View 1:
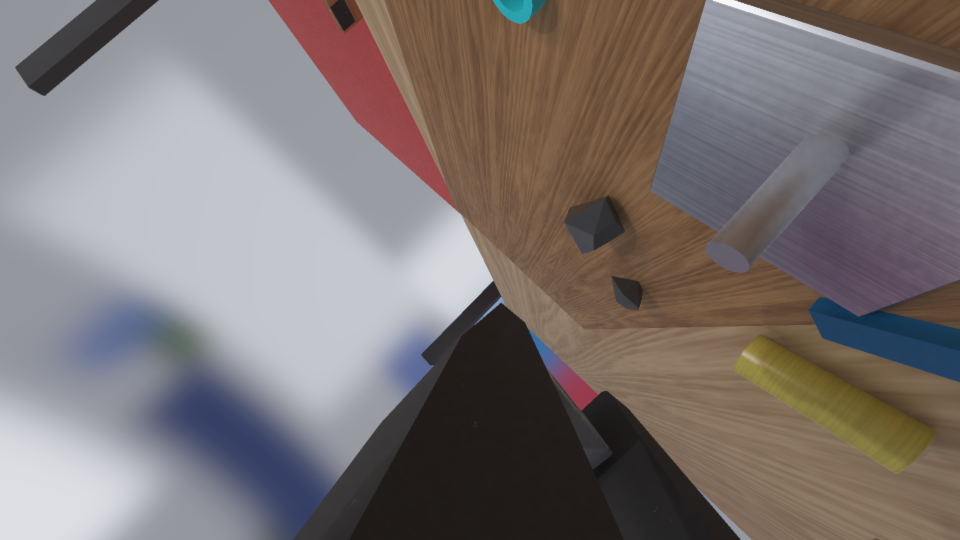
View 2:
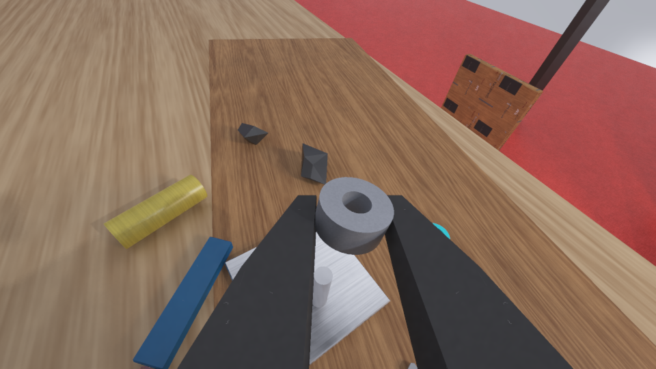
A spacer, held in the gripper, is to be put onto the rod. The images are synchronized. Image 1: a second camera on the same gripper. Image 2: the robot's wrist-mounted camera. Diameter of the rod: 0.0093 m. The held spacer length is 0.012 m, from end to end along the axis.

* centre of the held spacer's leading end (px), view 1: [567, 395]
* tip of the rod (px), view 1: [726, 257]
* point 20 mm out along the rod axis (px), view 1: [665, 324]
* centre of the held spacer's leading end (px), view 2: [348, 224]
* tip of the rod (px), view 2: [323, 275]
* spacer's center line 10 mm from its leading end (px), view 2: [355, 206]
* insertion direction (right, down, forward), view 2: [-0.09, 0.68, 0.73]
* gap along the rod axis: 4.5 cm
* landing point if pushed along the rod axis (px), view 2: [334, 276]
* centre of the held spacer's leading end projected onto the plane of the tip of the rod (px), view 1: [711, 238]
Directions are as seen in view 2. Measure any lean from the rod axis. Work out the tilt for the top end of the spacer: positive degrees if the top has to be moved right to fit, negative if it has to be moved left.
-4.3°
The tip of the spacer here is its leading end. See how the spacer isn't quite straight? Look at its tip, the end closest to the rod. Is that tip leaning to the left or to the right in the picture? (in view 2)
Left
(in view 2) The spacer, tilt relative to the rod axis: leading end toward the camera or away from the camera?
toward
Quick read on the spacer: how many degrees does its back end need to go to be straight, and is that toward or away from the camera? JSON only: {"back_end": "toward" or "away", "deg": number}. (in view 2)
{"back_end": "toward", "deg": 7.1}
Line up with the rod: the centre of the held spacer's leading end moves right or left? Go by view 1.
right
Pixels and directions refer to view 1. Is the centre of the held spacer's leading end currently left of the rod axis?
yes
